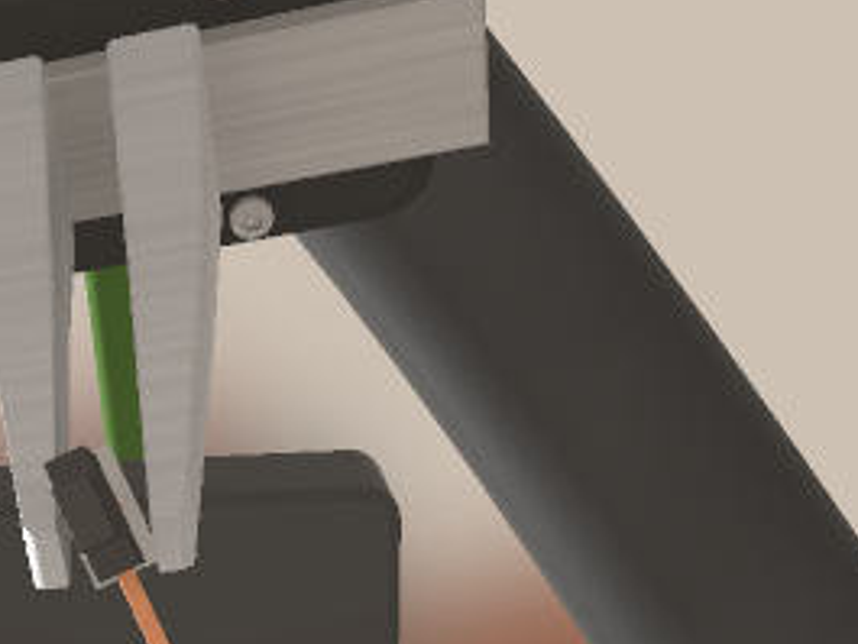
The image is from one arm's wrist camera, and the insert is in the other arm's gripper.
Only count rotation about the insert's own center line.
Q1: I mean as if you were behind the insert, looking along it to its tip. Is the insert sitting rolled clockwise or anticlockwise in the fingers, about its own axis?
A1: Clockwise
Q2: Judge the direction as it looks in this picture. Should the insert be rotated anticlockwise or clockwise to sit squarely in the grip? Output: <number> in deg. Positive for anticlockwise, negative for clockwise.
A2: -16.9
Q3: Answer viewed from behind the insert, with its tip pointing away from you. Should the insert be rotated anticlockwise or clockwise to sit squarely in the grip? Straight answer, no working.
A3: Anticlockwise
